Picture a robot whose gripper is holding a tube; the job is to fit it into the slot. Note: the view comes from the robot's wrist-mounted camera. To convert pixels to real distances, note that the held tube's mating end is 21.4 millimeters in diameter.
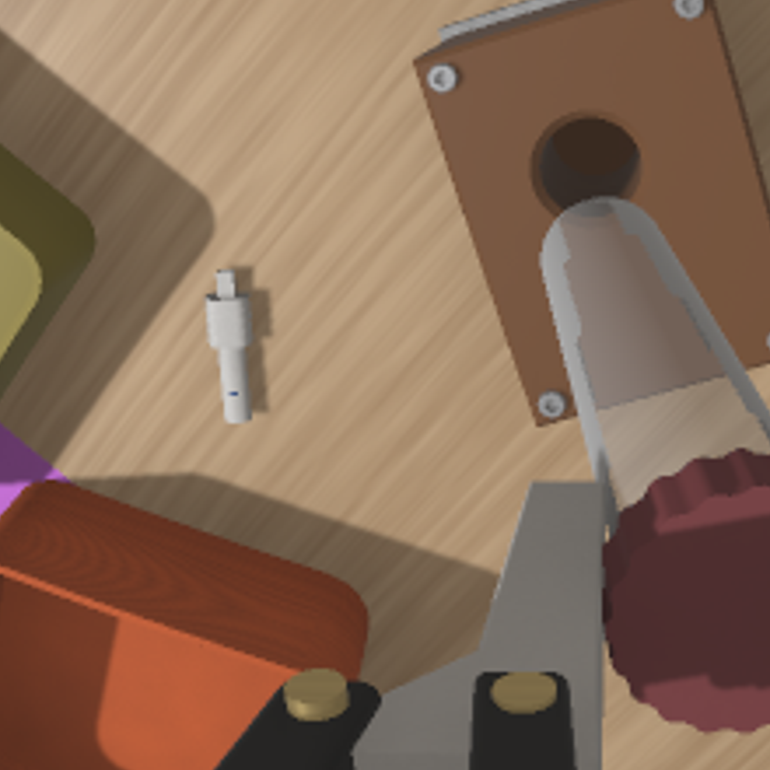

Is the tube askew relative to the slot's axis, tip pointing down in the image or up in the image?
Up

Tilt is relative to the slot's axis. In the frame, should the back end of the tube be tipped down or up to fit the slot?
up

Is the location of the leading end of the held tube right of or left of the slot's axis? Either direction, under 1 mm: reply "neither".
Right

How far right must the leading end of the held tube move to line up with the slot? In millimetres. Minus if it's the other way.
-3.4

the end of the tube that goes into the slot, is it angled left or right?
left

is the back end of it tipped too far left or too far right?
right

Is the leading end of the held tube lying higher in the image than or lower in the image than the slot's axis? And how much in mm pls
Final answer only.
4.3 mm lower

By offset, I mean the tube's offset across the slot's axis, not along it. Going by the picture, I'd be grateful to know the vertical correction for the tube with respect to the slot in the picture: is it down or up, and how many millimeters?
Up, 4.3 mm

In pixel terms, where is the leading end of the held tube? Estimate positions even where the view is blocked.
(602, 256)

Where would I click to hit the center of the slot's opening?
(590, 169)

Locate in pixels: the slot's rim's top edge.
(590, 118)

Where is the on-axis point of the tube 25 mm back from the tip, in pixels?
(622, 303)

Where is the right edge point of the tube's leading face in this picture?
(658, 254)

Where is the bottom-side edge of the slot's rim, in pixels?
(591, 219)

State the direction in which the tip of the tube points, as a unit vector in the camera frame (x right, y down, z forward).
[-0.14, -0.41, 0.90]

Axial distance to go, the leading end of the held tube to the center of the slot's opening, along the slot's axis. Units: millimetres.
Hard to tell when looking along the axis: probably 37 to 64 mm. A side view would help.

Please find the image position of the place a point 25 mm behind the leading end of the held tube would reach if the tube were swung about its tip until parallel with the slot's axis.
(600, 299)

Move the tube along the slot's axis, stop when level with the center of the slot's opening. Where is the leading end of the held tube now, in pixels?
(606, 189)
